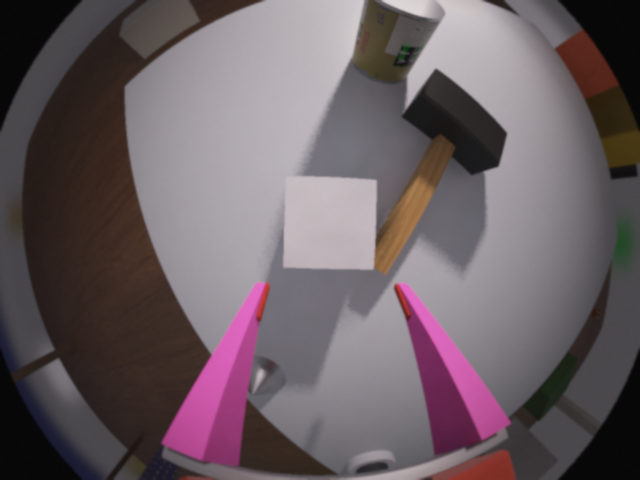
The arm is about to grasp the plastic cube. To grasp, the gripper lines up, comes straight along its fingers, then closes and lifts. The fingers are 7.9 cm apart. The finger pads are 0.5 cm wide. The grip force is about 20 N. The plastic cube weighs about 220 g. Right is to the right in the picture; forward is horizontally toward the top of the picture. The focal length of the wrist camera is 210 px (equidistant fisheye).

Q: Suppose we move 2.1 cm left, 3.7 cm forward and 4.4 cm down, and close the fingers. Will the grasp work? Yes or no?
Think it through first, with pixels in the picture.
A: Open fingertips: (256, 226) and (352, 227)
Their height above the table: 3.3 cm
Way in: a finger hits the plastic cube at (359, 249).
Answer: No

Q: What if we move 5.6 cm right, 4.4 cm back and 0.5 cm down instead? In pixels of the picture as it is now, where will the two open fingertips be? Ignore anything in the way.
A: (355, 342) and (449, 331)

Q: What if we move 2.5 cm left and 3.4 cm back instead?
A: (238, 329) and (354, 334)

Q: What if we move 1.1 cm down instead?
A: (273, 281) and (388, 281)

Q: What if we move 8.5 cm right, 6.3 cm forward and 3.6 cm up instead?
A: (432, 172) and (523, 192)

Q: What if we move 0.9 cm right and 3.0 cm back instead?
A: (286, 328) and (402, 325)

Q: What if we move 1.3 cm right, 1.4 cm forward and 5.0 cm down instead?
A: (297, 253) and (389, 254)

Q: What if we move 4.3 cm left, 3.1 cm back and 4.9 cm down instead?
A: (238, 301) and (324, 305)

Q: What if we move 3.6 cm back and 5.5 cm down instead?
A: (285, 306) and (370, 307)
